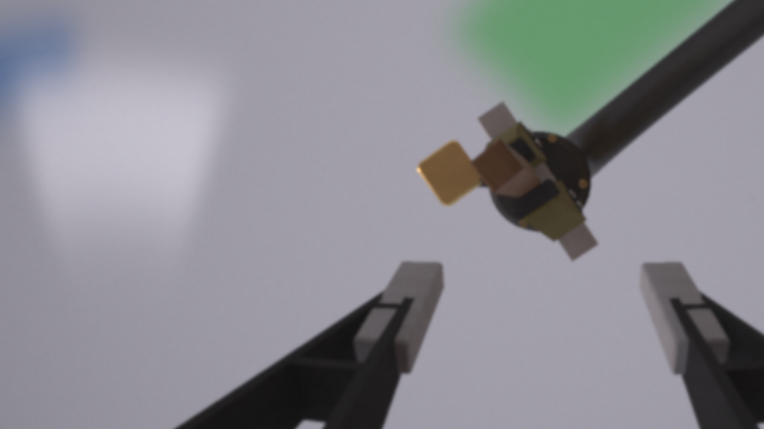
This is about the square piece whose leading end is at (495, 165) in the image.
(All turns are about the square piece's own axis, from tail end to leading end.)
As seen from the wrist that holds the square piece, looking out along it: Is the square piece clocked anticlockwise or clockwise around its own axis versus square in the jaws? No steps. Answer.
Clockwise

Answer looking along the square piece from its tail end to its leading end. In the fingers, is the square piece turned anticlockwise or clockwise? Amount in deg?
5 degrees clockwise
